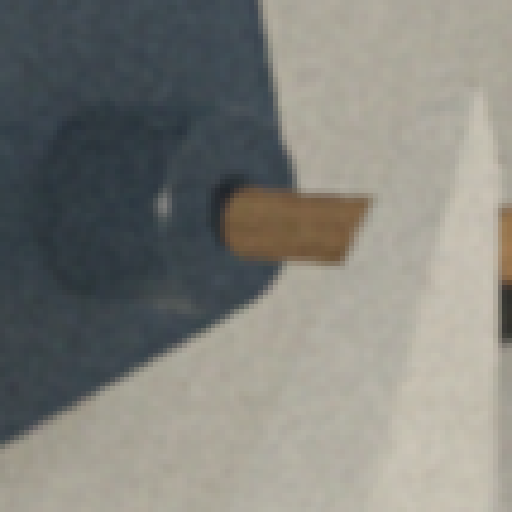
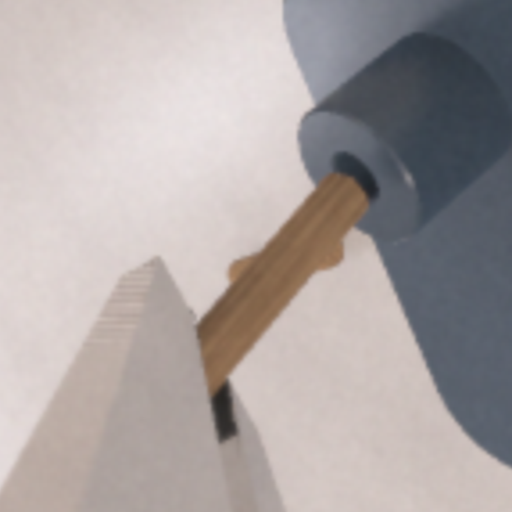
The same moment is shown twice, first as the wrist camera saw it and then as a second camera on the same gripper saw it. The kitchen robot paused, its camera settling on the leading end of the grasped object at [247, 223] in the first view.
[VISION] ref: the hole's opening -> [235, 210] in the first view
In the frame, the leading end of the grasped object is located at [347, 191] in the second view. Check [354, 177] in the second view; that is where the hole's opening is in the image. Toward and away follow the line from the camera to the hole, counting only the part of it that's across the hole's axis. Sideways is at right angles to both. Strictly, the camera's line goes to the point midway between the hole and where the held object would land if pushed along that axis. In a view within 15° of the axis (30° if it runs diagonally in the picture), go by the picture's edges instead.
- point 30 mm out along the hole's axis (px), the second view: [156, 343]
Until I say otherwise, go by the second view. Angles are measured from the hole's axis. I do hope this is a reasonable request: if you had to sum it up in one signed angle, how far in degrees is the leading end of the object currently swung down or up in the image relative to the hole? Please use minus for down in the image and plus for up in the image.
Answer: +8°
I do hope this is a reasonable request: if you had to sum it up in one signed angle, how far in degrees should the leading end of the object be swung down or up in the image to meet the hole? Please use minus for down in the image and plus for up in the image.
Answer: -8°
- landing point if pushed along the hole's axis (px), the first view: [222, 220]
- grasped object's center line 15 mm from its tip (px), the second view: [269, 283]
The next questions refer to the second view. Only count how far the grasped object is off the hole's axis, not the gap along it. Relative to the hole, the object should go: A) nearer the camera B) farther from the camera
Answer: B
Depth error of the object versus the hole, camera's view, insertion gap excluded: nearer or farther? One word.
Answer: nearer
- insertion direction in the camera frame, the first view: [-0.81, 0.04, 0.58]
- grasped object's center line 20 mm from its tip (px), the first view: [407, 235]
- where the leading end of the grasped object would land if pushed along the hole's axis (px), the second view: [364, 177]
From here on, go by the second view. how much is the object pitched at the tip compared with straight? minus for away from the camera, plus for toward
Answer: -5°
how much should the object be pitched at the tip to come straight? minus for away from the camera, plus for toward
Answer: +5°
